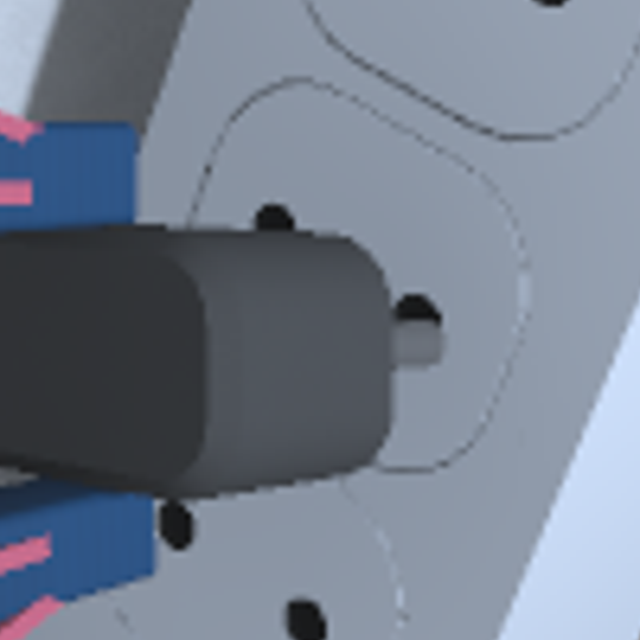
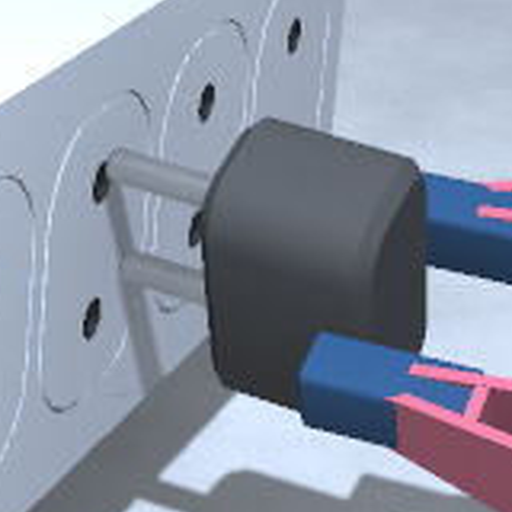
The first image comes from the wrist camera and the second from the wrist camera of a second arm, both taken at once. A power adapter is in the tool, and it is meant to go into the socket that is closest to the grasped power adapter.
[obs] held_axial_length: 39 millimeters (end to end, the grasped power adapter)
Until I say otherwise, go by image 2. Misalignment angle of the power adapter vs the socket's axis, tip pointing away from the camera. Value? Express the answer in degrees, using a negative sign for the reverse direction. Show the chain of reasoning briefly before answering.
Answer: If it were straight, the power adapter would be seen about 70° from end-on
It's seen about 68° from end-on
Its tail end leans 70 - 68 = 2° towards the camera, so its tip points away from the camera
Final answer: 2
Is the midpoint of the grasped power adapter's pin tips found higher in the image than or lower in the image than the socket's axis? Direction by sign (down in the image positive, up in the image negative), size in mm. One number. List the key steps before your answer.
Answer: Tip at (118, 214), socket at (97, 251)
Gap along the axis ≈ 0.6 mm
Pushed straight in, it lands at (114, 213)
Its miss has a component of 40.9 px up in the image
Scale that way ≈ 7.77 px/mm
Offset = 40.9 / 7.77 = 5.3 mm
Final answer: -5.3
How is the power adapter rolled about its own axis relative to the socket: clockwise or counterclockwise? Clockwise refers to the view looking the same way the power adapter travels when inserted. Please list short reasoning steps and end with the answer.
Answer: Across its tip, its midline runs from (110, 225) to (125, 203)
Matched to the socket, that would run from (111, 219) to (125, 209)
So it's rolled about 26° counterclockwise
Final answer: Counterclockwise
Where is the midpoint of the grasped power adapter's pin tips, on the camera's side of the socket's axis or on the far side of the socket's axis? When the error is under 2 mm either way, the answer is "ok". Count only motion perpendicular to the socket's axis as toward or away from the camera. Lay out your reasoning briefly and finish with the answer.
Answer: Image 2: tip at (118, 214), socket at (97, 251)
Image 1: tip at (351, 337), socket at (343, 276)
Let g be the gap along the axis, d the offset away from image 2's camera, and s the offset downward in image 2
s ≈ -5.3 mm
In image 2 it looks 1.6 mm out along the axis: 0.94 g + 0.35 d = 1.6
In image 1 it looks 6.0 mm across the axis (down is positive): 0.52 d - 0.85 s = 6.0
Solving: g = 0.6 mm, d = 2.9 mm
Final answer: Far side
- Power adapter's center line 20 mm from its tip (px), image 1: (213, 346)
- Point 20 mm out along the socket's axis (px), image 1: (211, 293)
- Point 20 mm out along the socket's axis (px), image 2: (241, 285)
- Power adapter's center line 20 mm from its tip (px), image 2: (258, 257)
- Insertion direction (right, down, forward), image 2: [-0.91, -0.18, 0.36]
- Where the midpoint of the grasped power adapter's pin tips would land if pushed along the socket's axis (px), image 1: (354, 336)
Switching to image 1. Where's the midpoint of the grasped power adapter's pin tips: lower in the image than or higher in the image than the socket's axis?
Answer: Lower
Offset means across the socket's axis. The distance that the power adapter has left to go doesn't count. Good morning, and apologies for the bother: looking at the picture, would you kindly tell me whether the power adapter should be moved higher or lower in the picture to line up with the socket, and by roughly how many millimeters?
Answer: Higher, by 6.0 mm
